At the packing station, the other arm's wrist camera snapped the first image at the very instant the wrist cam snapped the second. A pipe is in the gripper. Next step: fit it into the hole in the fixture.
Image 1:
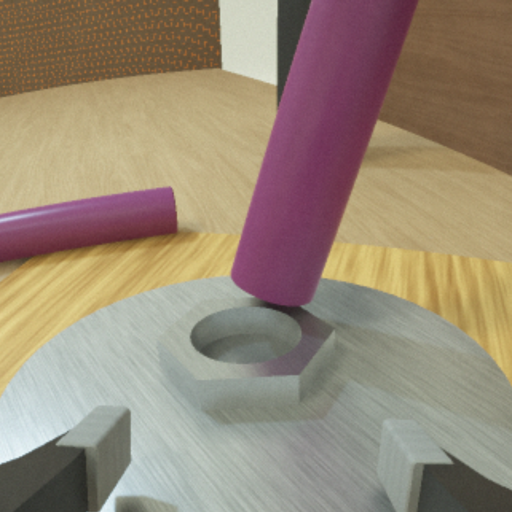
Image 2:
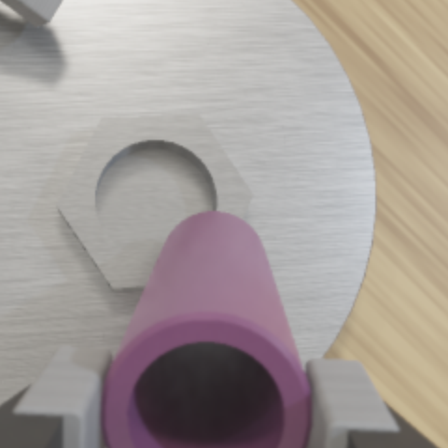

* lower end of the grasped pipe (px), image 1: [272, 284]
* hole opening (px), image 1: [245, 332]
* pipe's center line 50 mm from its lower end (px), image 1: [317, 146]
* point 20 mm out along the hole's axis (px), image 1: [243, 275]
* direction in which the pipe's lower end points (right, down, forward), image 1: [-0.27, 0.80, 0.54]
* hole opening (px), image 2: [156, 200]
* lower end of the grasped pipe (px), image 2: [213, 263]
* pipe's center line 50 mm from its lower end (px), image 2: [211, 301]
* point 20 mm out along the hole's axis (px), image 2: [160, 186]
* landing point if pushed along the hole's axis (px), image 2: [211, 266]
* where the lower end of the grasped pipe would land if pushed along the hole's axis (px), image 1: [272, 299]
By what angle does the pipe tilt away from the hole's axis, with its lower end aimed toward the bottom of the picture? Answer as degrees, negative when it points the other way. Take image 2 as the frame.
-15.5
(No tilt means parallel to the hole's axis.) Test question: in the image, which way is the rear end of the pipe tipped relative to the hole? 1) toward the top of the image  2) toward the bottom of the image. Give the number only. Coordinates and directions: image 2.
2
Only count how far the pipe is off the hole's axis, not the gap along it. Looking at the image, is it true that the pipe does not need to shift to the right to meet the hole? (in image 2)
Yes
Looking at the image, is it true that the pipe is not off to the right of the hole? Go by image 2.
No
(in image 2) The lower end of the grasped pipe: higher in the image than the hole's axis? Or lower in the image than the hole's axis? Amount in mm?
lower, 18.7 mm
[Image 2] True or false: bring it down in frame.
False
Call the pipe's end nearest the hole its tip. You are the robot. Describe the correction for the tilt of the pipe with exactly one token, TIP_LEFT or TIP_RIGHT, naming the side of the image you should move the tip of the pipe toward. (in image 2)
TIP_LEFT
